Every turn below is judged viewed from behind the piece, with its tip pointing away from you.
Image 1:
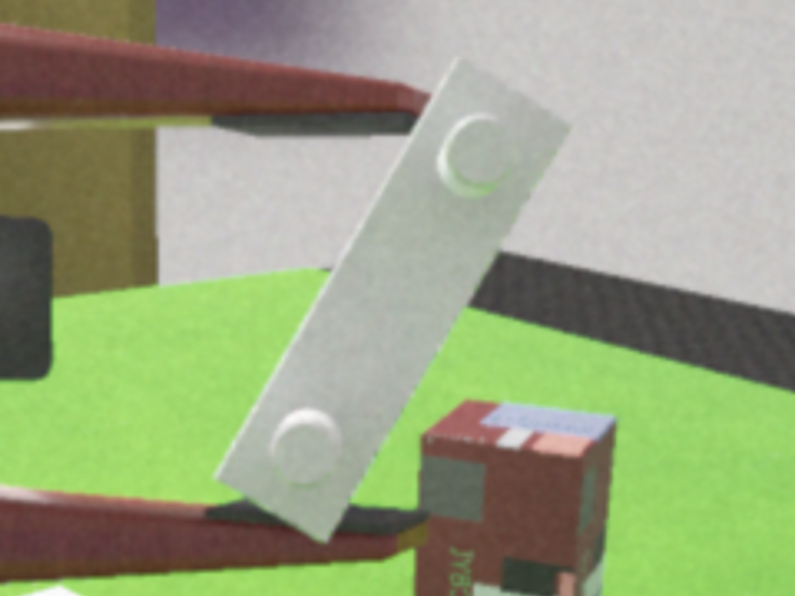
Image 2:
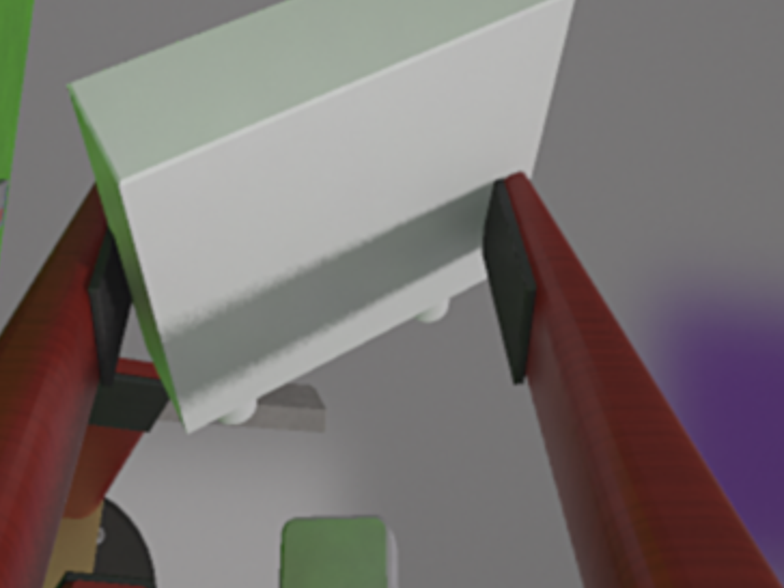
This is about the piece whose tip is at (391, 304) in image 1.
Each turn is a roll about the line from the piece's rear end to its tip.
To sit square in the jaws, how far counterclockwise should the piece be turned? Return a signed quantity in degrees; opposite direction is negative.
-29
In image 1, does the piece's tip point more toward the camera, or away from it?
toward
